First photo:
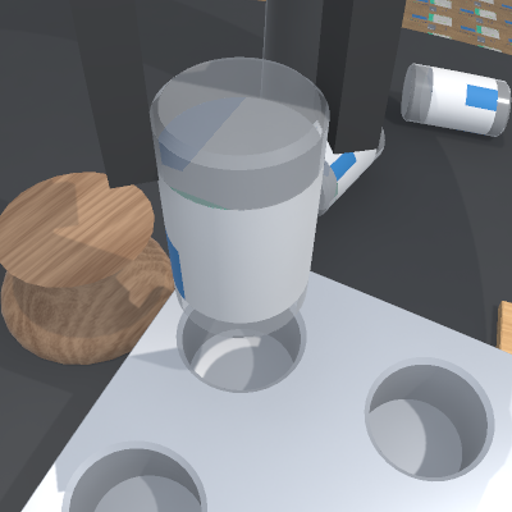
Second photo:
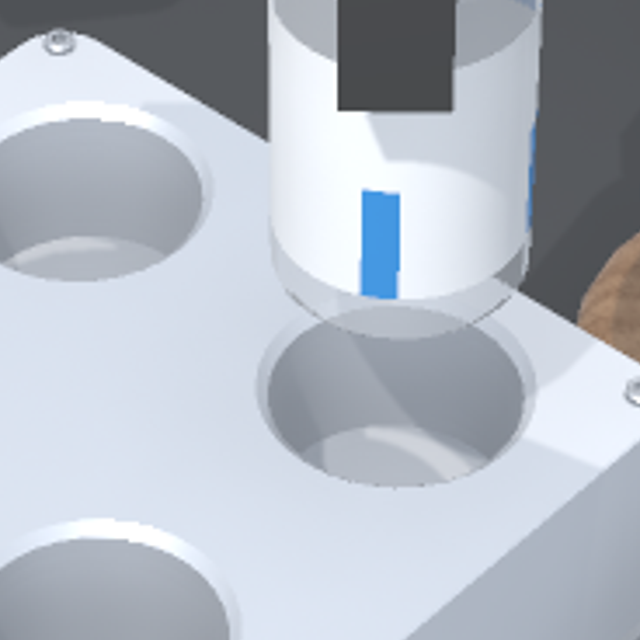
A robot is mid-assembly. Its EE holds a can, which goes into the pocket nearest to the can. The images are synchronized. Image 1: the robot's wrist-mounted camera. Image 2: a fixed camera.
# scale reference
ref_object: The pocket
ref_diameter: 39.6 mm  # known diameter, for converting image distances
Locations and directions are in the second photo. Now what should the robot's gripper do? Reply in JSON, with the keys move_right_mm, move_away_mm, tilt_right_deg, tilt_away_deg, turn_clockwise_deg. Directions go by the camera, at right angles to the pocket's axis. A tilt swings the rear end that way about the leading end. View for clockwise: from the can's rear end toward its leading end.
{"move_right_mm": 0.0, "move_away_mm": 0.2, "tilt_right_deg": 0, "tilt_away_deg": 0, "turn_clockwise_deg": 0}
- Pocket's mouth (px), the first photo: (241, 334)
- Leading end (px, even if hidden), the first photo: (241, 285)
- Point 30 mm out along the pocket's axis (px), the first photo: (240, 280)
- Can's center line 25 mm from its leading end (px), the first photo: (240, 229)
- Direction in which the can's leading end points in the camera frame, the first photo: [0.00, 0.59, 0.81]
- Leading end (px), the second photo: (399, 258)
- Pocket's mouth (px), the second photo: (395, 386)
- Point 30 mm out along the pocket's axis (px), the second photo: (399, 245)
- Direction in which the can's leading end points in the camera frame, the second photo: [0.07, 0.72, 0.69]
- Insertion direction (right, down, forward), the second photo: [0.07, 0.72, 0.69]
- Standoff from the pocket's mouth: 27 mm
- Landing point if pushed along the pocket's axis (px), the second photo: (396, 387)
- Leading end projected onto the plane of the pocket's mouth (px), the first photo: (242, 333)

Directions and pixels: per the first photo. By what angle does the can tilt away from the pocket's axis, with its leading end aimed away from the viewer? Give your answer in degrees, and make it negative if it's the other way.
0
